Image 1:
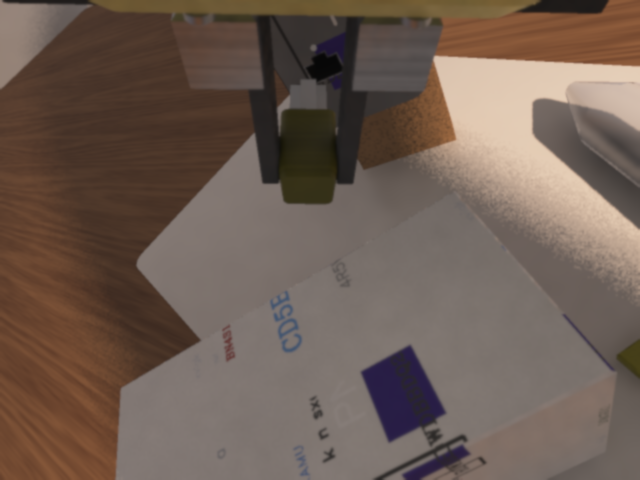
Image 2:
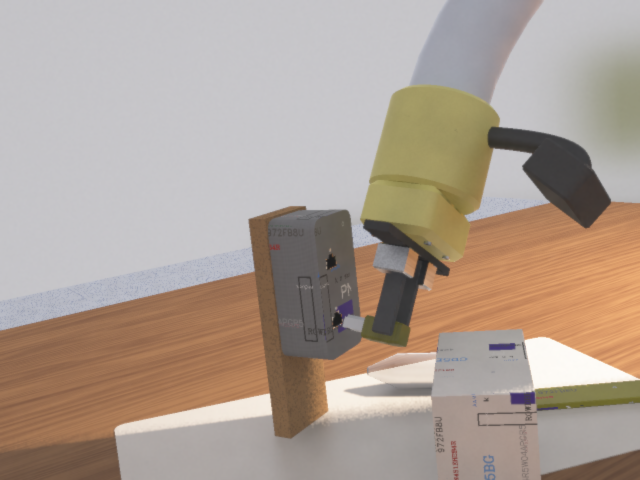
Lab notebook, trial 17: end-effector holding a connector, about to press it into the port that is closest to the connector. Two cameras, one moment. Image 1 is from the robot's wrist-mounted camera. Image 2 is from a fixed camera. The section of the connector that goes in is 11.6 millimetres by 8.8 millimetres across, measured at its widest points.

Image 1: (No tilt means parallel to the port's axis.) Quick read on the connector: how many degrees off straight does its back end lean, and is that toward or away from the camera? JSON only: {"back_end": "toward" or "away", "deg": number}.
{"back_end": "away", "deg": 7}
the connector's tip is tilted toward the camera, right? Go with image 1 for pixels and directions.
yes
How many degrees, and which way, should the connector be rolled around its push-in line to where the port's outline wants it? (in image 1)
28° counterclockwise.
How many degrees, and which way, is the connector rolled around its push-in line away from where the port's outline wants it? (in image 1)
28° clockwise.
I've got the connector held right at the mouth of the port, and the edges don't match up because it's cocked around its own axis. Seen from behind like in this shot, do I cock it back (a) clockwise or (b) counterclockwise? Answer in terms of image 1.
b
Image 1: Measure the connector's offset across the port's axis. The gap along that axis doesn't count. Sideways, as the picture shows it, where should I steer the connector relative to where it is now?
Further right
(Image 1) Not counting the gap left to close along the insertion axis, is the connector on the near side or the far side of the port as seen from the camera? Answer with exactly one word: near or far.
far
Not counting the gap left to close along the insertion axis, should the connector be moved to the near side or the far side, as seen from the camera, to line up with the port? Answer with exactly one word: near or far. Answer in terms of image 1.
near
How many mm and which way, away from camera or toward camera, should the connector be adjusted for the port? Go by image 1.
3 mm toward the camera.
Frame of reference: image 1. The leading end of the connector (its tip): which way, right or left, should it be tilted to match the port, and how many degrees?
Right, 4°
